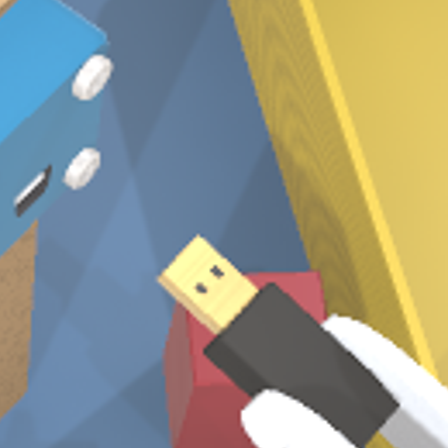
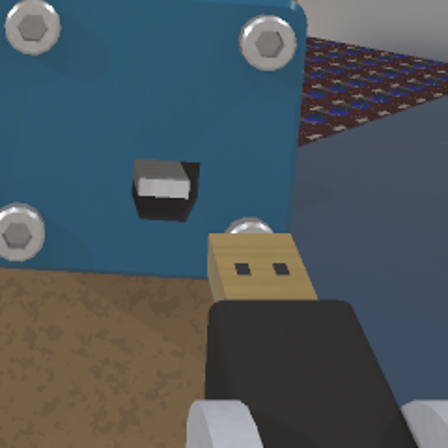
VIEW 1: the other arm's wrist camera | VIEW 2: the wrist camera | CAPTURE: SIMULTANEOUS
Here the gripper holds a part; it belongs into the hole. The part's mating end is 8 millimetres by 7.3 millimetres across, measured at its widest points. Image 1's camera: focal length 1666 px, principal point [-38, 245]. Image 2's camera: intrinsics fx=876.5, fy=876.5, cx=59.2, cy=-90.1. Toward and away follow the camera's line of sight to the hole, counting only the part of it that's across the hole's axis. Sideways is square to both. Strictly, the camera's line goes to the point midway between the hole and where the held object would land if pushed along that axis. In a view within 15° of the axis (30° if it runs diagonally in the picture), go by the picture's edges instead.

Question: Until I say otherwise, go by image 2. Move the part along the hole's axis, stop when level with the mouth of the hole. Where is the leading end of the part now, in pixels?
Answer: [201, 182]

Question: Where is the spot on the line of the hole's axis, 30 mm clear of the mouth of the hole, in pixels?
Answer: [213, 307]

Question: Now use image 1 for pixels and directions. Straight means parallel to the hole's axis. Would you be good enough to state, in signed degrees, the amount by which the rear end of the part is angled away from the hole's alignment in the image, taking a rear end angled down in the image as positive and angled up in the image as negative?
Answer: +6°

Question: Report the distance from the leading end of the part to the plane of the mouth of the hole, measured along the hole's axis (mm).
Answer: 23 mm

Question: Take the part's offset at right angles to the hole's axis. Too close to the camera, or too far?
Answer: Too far.

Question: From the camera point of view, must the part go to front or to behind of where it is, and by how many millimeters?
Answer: To front, 1 mm

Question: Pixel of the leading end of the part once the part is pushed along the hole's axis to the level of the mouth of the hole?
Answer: [52, 168]

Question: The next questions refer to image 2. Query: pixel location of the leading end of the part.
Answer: [247, 263]

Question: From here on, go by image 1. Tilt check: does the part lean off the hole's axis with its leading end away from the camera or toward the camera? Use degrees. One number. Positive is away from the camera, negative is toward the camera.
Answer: -11

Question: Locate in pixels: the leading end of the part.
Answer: [174, 260]

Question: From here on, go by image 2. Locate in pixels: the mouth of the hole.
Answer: [165, 190]

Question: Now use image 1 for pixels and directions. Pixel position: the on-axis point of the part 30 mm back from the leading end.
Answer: [327, 401]

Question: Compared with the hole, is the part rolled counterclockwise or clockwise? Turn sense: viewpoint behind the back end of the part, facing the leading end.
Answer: counterclockwise

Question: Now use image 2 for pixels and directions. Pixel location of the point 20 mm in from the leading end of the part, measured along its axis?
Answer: [300, 429]

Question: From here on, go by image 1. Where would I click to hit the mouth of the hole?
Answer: [32, 192]

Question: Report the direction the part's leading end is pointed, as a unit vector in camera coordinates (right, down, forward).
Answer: [-0.72, -0.68, 0.12]

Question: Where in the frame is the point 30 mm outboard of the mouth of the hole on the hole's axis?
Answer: [189, 311]
